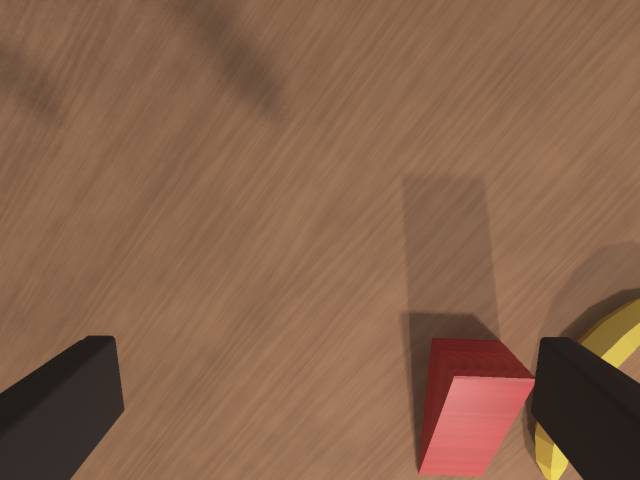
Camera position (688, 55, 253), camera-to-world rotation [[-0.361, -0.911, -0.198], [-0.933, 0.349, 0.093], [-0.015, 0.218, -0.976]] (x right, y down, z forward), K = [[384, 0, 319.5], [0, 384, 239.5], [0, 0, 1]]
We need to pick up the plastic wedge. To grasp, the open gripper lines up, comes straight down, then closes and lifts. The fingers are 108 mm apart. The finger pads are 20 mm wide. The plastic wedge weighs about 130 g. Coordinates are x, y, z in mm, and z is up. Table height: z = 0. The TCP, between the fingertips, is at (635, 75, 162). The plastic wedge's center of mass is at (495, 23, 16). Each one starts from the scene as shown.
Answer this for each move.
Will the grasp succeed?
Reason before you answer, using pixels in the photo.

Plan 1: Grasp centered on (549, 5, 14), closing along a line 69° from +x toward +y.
Open fingertips: (389, 325) and (553, 326)
Their height above the table: 14 mm
Way in: clear.
Between the pads: nothing. They close 6 mm to the side of it.
Answer: No

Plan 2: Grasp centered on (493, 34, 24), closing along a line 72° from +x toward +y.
Open fingertips: (378, 420) and (538, 415)
Their height above the table: 24 mm
Way in: clear.
The fingers overlap it by 11 mm from their tips.
Width at the pads: 49 mm
Once gripped, the pads press on it head-on.
Weight: about 130 g
Center of mass: (467, 402), 5 mm horizontally from the middle of where it's gripped
The pads can hold that.
Answer: Yes

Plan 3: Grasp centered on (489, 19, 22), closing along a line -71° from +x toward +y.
Open fingertips: (415, 457) and (547, 368)
Their height above the table: 22 mm
Way in: clear.
The fingers overlap it by 20 mm from their tips.
They meet a corner or a slope.
That's too steep for friction to hold.
Answer: No
